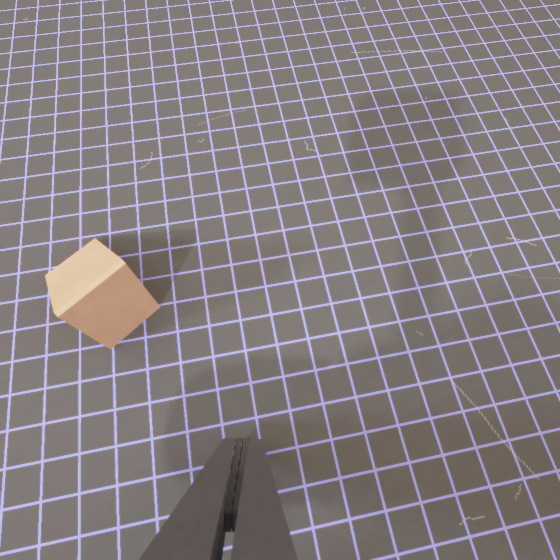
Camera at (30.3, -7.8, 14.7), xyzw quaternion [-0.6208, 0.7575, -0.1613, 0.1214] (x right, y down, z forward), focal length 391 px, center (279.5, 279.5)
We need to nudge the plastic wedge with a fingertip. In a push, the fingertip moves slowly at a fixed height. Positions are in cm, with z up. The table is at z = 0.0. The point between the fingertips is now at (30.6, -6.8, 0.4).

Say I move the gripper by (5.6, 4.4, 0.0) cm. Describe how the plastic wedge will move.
It slides, and turns clockwise by about 30° (seen from above).
